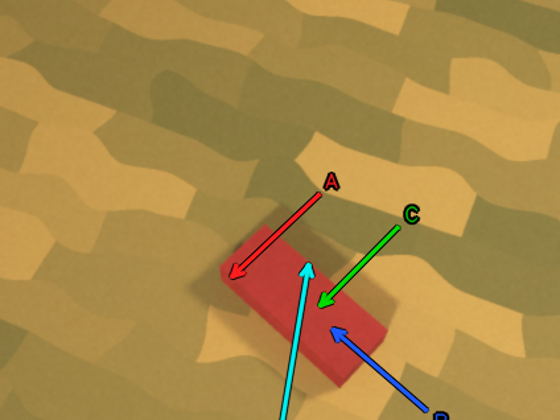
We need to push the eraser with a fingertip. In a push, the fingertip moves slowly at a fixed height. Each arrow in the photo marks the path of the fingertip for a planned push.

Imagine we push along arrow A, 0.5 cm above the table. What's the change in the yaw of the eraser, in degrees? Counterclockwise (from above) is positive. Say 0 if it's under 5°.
38
